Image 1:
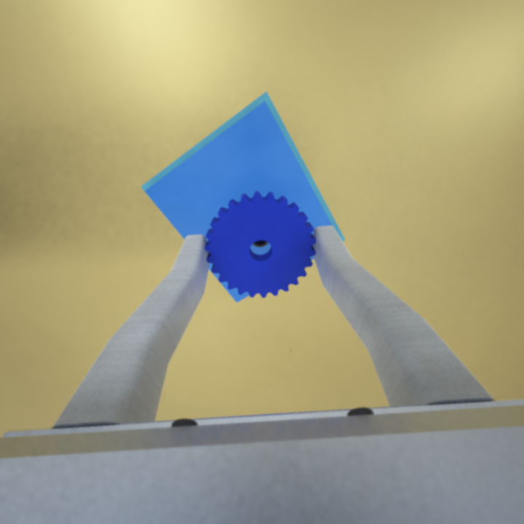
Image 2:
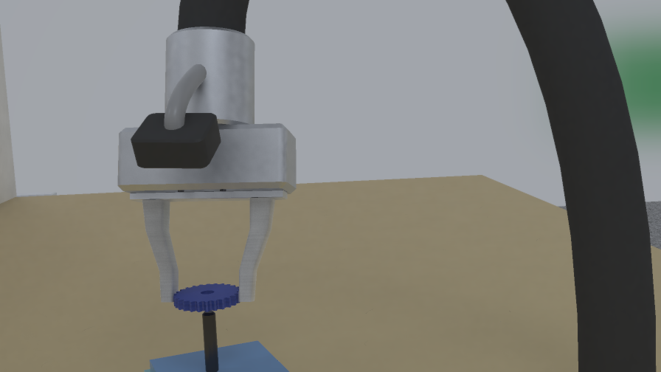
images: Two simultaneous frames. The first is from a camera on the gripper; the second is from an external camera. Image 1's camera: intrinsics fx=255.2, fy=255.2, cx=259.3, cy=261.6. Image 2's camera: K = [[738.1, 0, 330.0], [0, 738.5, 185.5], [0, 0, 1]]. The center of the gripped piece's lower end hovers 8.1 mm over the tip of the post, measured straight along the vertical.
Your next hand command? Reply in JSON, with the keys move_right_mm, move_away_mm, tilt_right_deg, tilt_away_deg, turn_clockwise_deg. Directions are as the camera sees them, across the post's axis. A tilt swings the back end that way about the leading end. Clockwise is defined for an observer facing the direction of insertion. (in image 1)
{"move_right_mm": 0.0, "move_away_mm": 0.0, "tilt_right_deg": 0, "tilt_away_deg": 0, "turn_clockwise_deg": 0}
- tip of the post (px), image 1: x=259, y=239
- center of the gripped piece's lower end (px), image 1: x=260, y=244
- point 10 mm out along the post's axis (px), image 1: x=260, y=246
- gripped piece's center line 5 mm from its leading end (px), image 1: x=260, y=248
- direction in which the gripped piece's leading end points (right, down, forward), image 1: [-0.03, -0.43, 0.90]
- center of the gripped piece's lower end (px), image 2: x=208, y=301
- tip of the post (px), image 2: x=208, y=311
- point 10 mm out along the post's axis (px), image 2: x=207, y=299
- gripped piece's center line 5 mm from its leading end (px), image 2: x=207, y=295
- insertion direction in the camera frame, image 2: [0.04, 0.99, 0.14]
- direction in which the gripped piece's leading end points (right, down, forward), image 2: [0.04, 0.99, 0.13]
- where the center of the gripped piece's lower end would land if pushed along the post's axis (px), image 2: x=208, y=311
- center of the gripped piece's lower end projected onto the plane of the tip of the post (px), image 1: x=259, y=239
